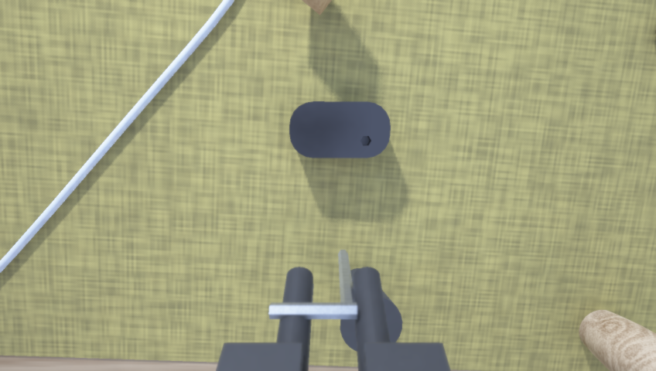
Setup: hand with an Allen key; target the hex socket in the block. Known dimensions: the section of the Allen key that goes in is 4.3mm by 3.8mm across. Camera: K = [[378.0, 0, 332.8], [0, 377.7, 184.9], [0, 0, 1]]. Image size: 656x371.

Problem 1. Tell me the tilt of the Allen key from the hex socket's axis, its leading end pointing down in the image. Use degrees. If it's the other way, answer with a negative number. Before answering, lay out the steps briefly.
Leading end at (343, 253)
50 mm back along its center line: (347, 294)
If it were straight, that would be at (355, 306)
The difference has a component of 11.9 px up in the image
At about 3.04 px/mm, that's 11.9 / 3.04 = 3.9 mm
Its rear end leans asin(3.9 / 50) = 4° that way, so its leading end points down in the image
Answer: +4

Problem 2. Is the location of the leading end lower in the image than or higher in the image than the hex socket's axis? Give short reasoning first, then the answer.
Leading end at (343, 253), hex socket at (365, 140)
Gap along the axis ≈ 8.0 mm
Pushed straight in, it lands at (341, 247)
Its miss has a component of 106.9 px down in the image
Scale that way ≈ 2.17 px/mm
Offset = 106.9 / 2.17 = 49.3 mm
Answer: lower

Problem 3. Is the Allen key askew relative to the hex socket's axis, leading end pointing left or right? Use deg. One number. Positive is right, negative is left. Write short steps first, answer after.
Leading end at (343, 253)
50 mm back along its center line: (347, 294)
If it were straight, that would be at (355, 306)
The difference has a component of 8.6 px left
At about 3.21 px/mm, that's 8.6 / 3.21 = 2.7 mm
Its rear end leans asin(2.7 / 50) = 3° that way, so its leading end points right
Answer: +3
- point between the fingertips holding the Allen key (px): (333, 281)
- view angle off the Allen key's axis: 15°
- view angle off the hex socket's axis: 8°
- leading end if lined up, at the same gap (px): (368, 141)
